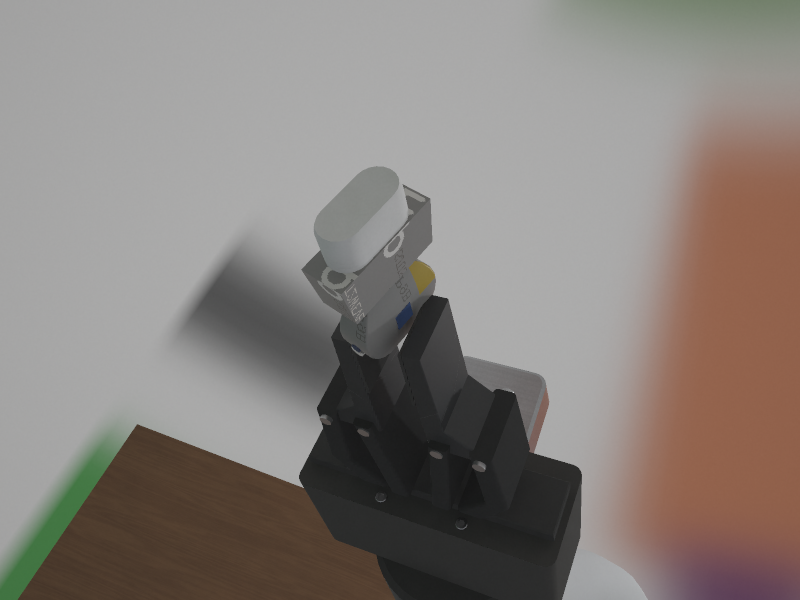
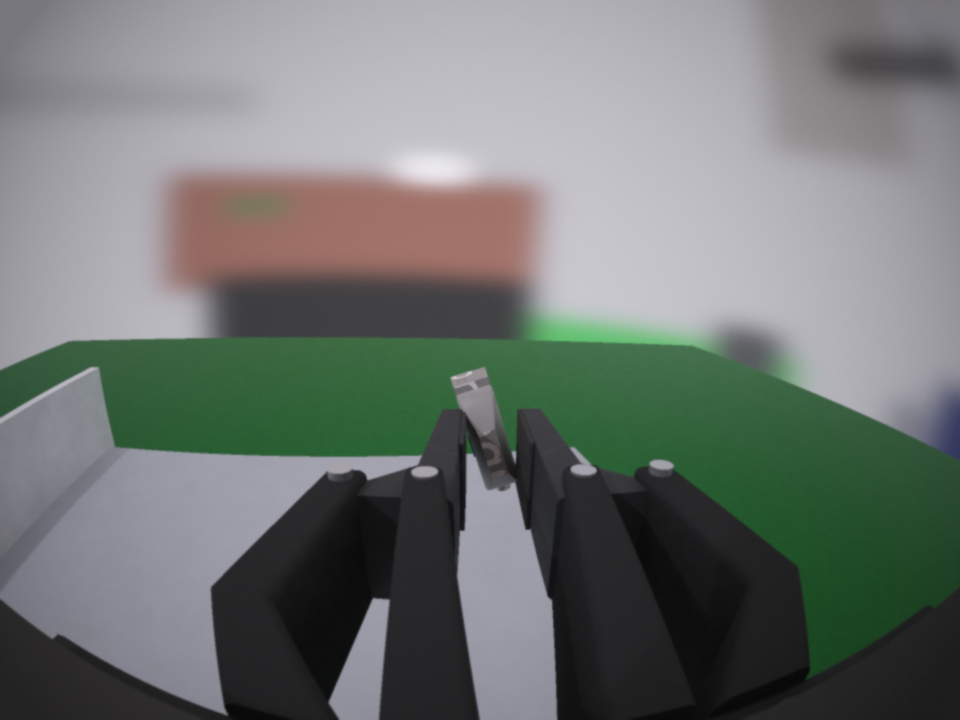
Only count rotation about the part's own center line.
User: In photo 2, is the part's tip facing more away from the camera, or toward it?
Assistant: away
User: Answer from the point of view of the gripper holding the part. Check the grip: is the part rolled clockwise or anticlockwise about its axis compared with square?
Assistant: anticlockwise
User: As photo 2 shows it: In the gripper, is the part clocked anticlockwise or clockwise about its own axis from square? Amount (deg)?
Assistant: 17° anticlockwise
